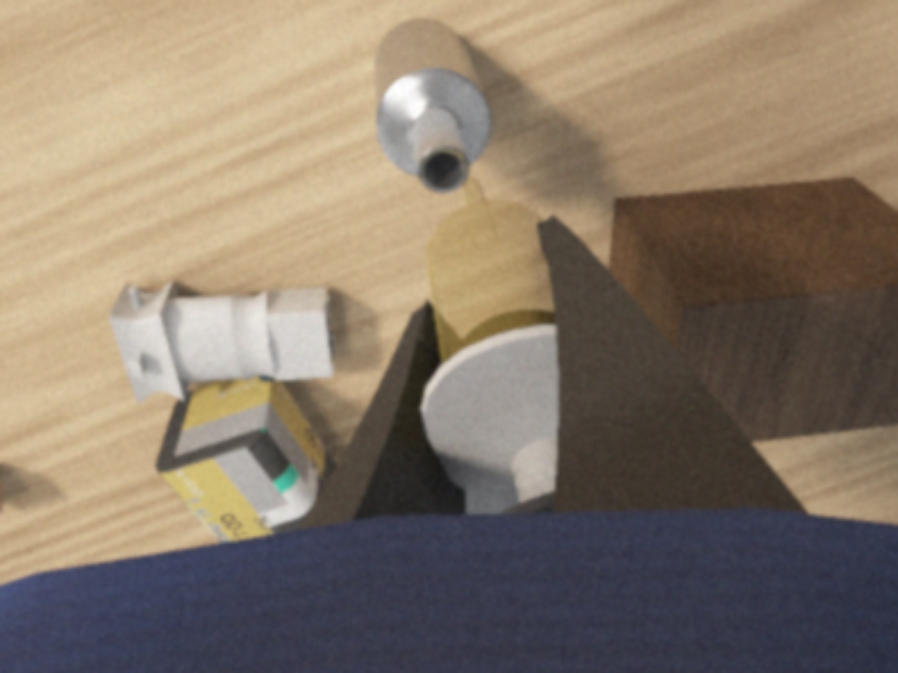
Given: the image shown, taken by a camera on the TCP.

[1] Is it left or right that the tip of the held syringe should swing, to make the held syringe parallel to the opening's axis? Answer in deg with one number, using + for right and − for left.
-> 0

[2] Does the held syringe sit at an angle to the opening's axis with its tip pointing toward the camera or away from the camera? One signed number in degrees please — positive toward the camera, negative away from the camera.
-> +5

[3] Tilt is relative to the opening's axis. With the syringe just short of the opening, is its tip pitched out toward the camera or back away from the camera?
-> Out toward the camera

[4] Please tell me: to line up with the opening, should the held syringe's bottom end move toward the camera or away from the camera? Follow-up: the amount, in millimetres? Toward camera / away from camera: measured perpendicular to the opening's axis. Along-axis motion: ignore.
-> Toward, 2.3 mm
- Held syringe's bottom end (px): (471, 185)
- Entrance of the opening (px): (443, 170)
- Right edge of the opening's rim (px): (463, 166)
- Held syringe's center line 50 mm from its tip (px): (517, 353)
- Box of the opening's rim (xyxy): [423, 152, 463, 188]
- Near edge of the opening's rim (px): (439, 152)
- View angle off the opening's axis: 25 deg
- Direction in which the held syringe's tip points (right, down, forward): [-0.14, -0.62, 0.77]
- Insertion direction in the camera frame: [-0.12, -0.55, 0.82]
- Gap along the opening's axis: 4.8 mm
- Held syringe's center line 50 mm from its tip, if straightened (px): (511, 333)
